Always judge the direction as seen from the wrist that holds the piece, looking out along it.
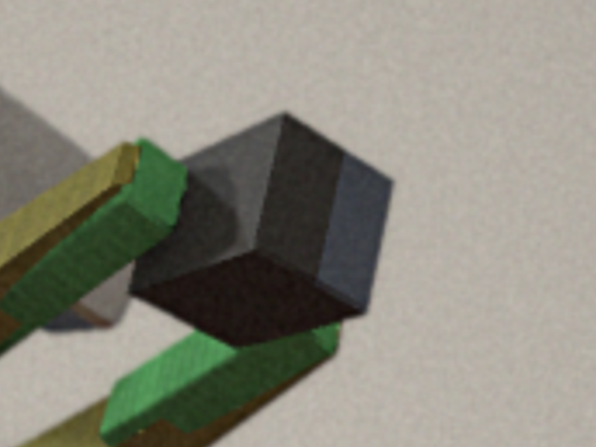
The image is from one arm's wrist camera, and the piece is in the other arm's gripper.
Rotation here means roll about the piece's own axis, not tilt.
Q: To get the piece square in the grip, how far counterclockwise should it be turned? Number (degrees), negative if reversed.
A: 9.4

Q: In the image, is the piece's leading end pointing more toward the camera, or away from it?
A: Toward
